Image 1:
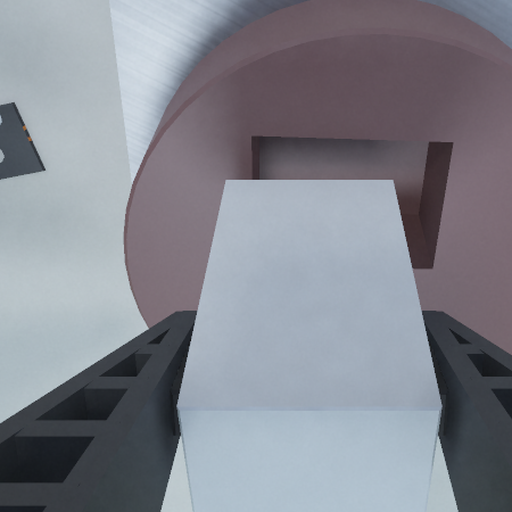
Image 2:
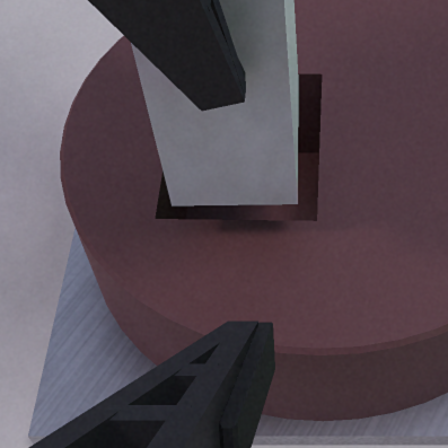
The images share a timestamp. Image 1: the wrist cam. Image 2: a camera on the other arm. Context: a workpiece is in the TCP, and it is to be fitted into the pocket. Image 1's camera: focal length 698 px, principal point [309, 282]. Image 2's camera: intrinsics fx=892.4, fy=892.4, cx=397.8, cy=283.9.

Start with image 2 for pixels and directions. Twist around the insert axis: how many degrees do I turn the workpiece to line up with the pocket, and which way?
2°, clockwise

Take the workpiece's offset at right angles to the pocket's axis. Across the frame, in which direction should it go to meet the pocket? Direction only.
right

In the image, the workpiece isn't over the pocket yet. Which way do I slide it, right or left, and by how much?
Right, 0.8 mm

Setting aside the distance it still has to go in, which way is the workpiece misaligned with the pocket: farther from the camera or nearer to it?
Nearer

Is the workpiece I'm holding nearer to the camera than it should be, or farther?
It's nearer than it should be.
